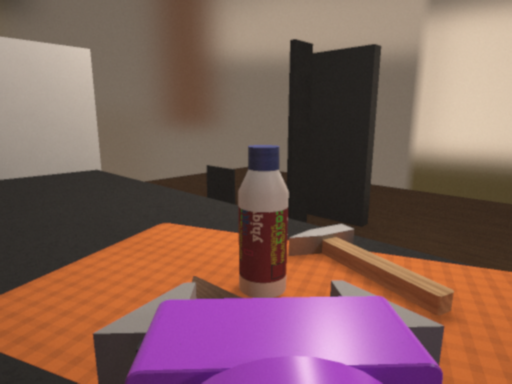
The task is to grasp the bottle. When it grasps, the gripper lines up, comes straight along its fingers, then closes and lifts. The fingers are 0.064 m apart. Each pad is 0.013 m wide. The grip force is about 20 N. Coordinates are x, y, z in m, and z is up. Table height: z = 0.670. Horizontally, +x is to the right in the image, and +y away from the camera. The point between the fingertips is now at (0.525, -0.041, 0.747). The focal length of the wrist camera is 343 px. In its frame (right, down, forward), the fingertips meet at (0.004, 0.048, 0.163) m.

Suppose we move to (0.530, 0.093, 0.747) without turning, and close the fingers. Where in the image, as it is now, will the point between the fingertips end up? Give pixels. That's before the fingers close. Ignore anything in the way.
(266, 215)

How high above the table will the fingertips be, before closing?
0.077 m

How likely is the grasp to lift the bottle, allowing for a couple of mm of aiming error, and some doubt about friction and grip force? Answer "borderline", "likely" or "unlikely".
unlikely

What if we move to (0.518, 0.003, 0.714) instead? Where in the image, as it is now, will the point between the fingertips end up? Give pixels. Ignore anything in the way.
(250, 307)
